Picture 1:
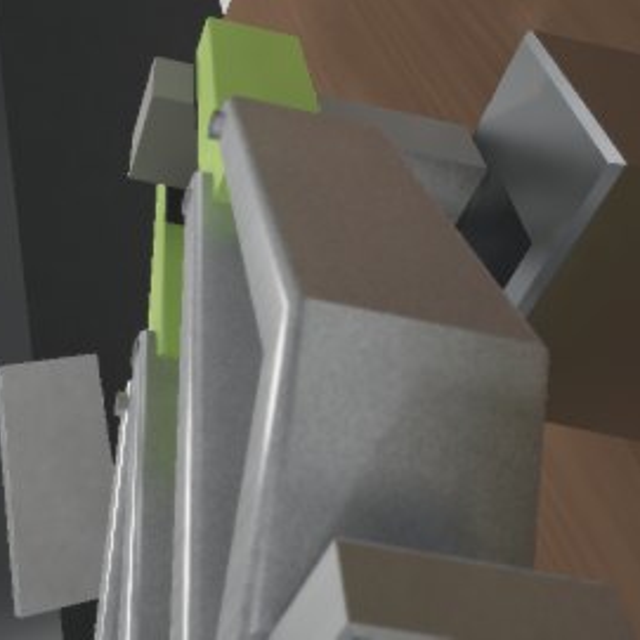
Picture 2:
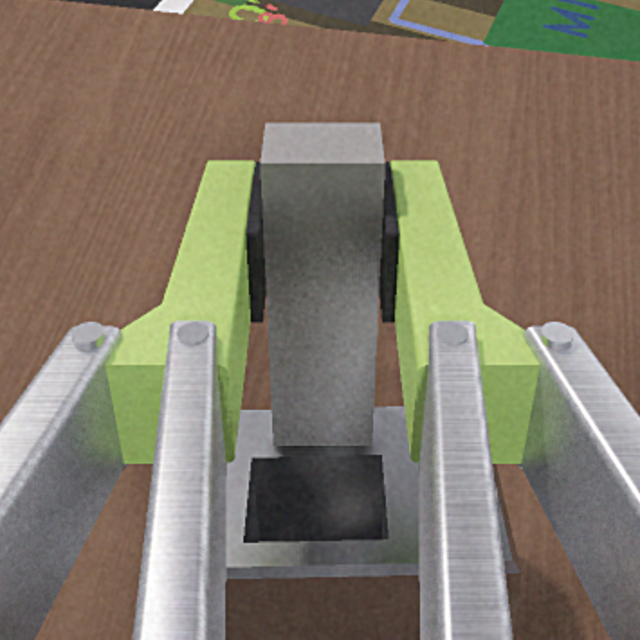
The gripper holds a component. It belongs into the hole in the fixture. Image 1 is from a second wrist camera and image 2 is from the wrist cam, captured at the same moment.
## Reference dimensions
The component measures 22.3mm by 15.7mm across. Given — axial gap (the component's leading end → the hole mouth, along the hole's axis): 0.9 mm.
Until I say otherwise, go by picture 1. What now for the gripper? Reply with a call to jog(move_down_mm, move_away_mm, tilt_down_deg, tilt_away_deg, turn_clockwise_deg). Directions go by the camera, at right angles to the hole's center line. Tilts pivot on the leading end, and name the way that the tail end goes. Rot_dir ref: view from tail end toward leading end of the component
jog(14.0, -16.6, 0, 3, 0)
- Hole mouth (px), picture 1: [482, 257]
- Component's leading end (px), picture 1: [455, 184]
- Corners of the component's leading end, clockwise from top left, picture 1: [465, 126], [488, 168], [444, 243], [426, 198]
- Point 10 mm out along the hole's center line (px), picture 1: [435, 247]
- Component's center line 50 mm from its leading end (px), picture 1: [244, 138]
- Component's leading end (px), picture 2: [322, 419]
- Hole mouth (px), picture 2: [316, 496]
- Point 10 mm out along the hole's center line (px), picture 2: [314, 462]
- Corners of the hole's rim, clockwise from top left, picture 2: [251, 457], [382, 454], [388, 539], [243, 542]
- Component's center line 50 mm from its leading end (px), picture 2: [322, 245]
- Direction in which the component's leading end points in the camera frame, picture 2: [0.00, 0.84, 0.54]
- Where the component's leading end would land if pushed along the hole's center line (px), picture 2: [322, 422]
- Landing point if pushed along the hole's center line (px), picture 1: [458, 185]
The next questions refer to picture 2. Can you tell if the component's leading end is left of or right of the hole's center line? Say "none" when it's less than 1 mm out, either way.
Right
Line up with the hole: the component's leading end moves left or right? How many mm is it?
Left, 2 mm
